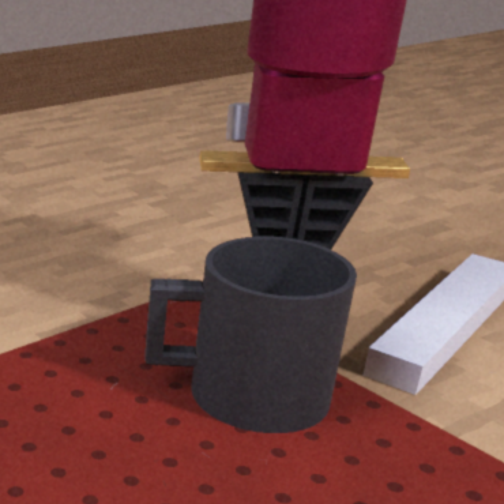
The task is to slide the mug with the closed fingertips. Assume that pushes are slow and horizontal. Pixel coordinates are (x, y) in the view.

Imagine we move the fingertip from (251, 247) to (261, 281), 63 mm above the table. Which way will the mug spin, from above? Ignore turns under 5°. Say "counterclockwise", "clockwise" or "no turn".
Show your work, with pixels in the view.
In the view, it goes mostly down.
The center of mass is at (256, 341). Projected to the push's height, it's at (263, 293).
The push's line passes through the center of mass.
Pushing down, through the center of mass, slides it with almost no turn.
Answer: no turn
